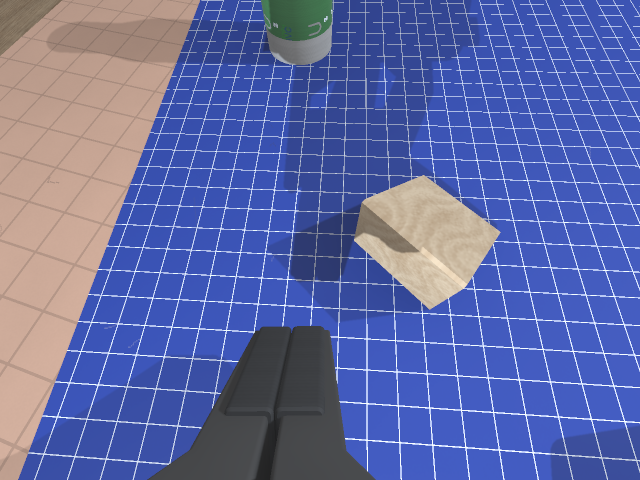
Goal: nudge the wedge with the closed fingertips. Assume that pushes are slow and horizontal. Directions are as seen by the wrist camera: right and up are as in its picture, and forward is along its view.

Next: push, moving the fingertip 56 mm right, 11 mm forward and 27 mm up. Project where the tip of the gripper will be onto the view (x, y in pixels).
[461, 264]

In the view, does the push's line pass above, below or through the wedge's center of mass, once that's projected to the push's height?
Below it

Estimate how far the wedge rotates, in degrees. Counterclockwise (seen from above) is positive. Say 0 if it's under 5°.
33

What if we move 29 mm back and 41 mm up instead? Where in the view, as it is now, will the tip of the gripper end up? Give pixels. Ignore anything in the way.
[280, 216]
